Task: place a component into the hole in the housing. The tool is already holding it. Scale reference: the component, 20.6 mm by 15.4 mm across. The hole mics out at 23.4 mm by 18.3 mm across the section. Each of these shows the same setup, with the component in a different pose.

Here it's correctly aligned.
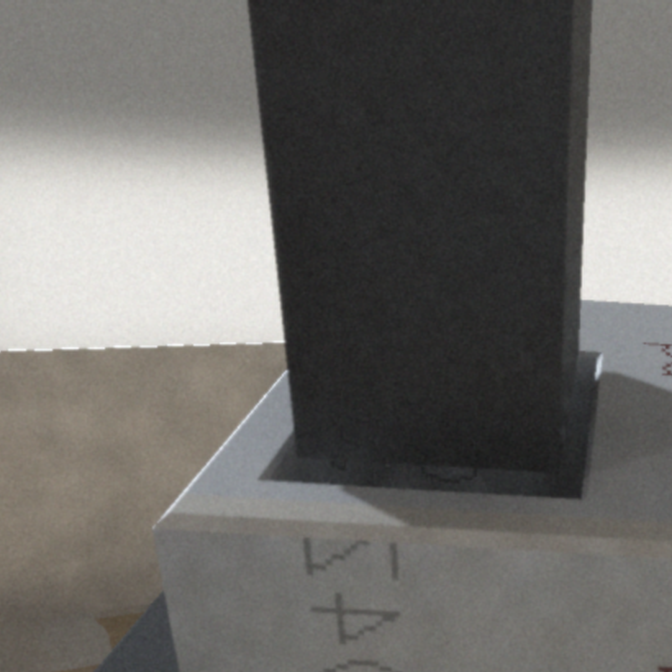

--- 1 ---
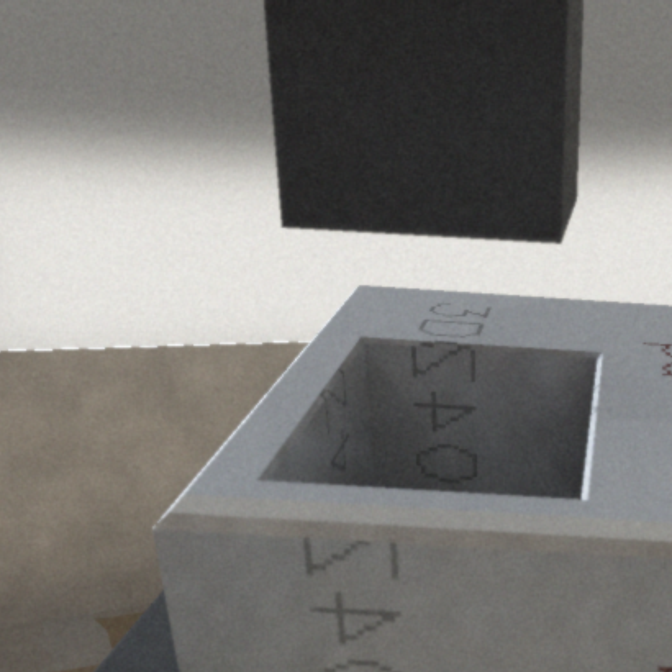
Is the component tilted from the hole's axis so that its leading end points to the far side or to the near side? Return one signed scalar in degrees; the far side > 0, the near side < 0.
-6
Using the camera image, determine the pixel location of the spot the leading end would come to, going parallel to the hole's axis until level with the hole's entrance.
[455, 390]
